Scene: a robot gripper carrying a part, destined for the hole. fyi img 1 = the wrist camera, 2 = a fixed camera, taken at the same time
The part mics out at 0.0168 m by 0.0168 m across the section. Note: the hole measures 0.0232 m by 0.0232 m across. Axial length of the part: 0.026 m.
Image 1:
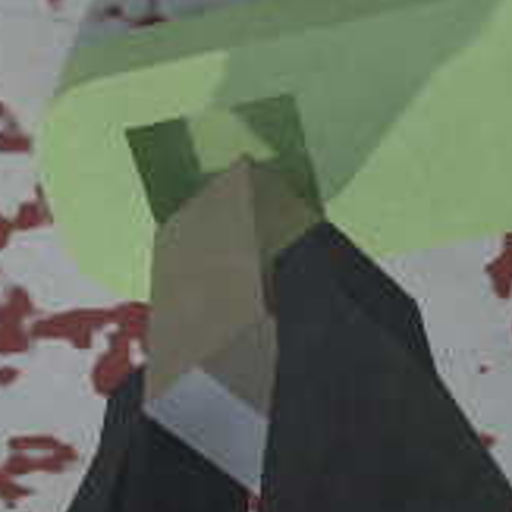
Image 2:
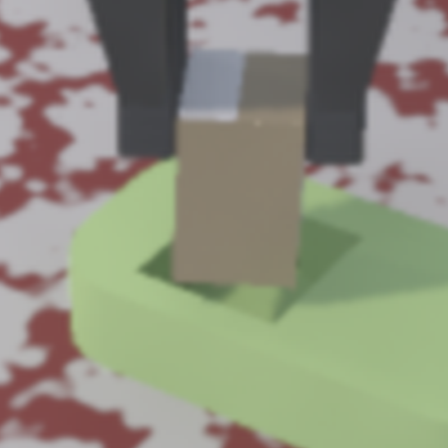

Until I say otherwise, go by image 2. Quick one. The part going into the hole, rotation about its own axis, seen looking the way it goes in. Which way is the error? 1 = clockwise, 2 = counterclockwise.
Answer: 2

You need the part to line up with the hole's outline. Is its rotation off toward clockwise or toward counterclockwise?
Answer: It's off toward counterclockwise.

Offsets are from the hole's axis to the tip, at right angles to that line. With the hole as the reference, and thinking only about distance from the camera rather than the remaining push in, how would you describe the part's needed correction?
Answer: Further from the camera

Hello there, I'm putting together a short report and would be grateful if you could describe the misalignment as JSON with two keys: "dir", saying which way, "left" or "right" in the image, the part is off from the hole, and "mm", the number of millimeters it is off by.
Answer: {"dir": "left", "mm": 1.7}

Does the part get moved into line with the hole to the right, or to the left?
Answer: right

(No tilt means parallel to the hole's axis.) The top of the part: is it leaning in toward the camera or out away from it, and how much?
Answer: In toward the camera, 2 degrees

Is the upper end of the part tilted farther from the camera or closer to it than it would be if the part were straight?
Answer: closer

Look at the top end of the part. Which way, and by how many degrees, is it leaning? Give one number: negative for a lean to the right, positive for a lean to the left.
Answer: -3°
